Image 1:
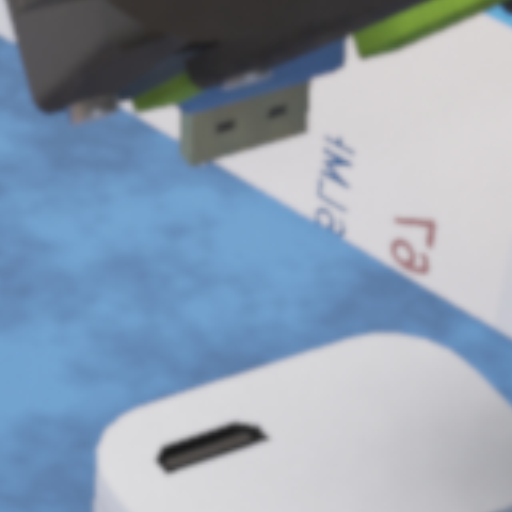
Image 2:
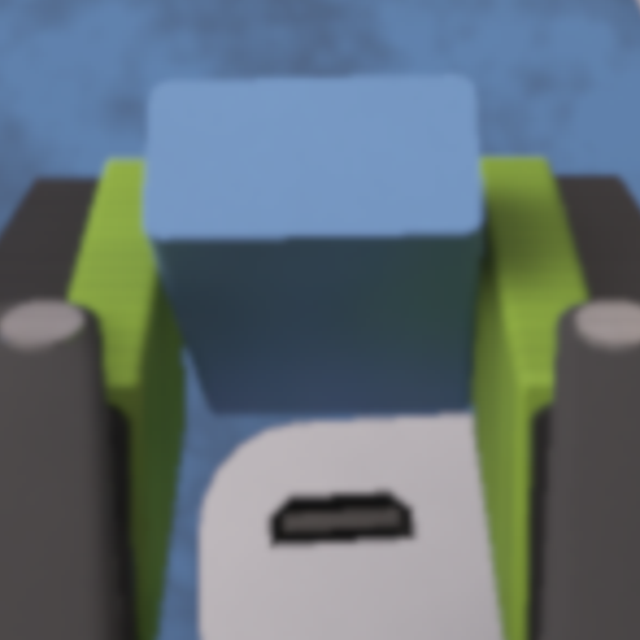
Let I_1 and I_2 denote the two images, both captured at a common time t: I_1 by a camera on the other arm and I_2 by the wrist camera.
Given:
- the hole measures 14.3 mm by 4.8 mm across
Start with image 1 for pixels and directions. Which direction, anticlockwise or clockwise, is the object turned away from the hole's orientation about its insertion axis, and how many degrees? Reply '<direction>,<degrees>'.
clockwise,3
